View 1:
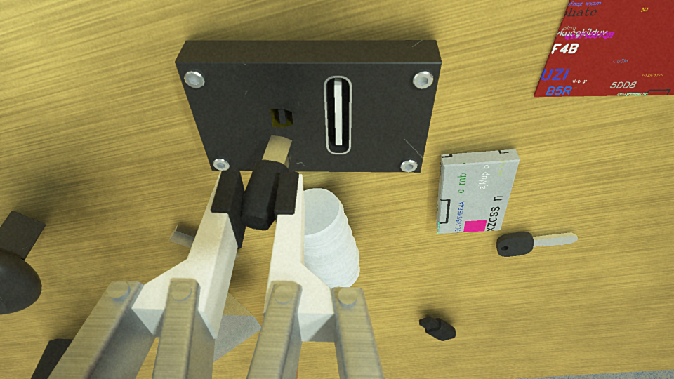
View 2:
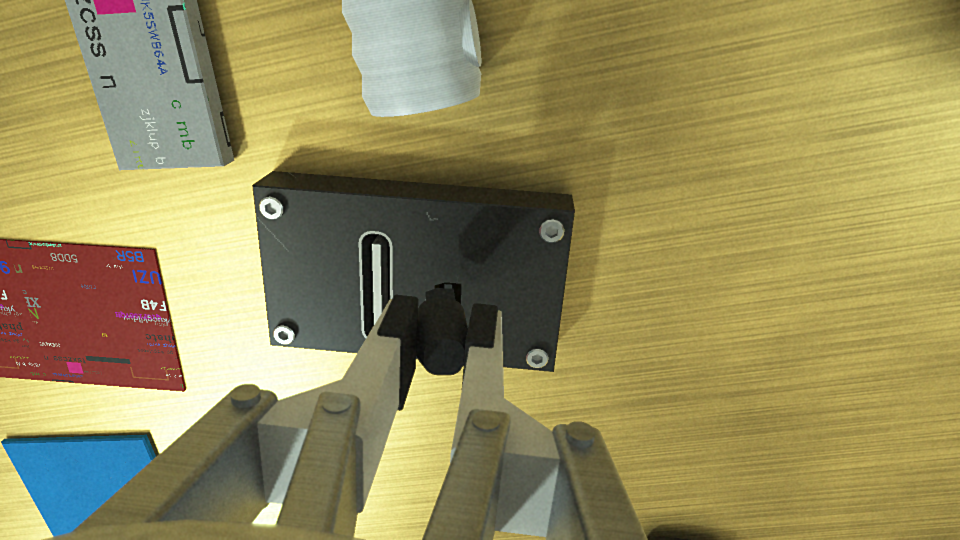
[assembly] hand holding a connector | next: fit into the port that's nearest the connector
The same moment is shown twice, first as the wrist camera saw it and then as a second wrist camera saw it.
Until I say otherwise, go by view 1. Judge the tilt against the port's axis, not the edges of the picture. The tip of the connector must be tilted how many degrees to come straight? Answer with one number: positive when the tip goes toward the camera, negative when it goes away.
-10°
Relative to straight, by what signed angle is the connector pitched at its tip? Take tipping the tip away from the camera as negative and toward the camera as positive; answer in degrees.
+10°
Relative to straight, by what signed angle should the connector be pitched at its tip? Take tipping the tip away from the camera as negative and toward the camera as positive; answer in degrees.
-10°
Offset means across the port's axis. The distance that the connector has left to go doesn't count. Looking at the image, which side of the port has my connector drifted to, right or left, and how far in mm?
Right, 2 mm
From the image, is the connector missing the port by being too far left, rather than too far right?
No
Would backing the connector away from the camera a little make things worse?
Yes
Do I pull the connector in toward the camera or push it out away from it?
Pull it in toward the camera, 3 mm.
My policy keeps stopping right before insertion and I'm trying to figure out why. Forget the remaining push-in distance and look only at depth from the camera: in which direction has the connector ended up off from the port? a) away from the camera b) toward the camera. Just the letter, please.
a
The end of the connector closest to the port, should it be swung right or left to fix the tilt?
It should be swung left.
